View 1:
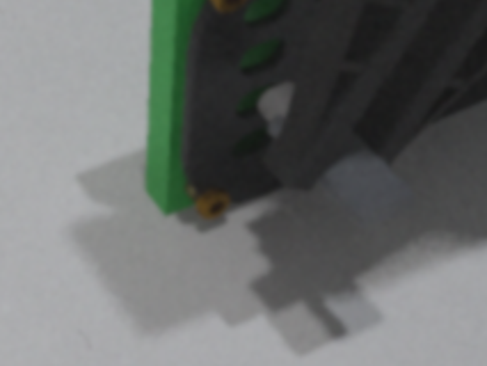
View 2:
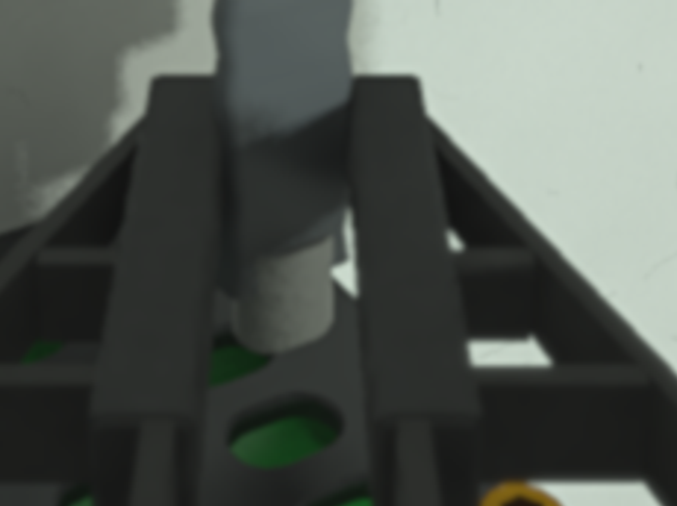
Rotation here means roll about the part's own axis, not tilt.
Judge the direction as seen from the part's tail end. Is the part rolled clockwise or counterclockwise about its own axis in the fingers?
Counterclockwise
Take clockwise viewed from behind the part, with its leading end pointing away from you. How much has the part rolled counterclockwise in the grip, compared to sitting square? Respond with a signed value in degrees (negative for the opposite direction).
31
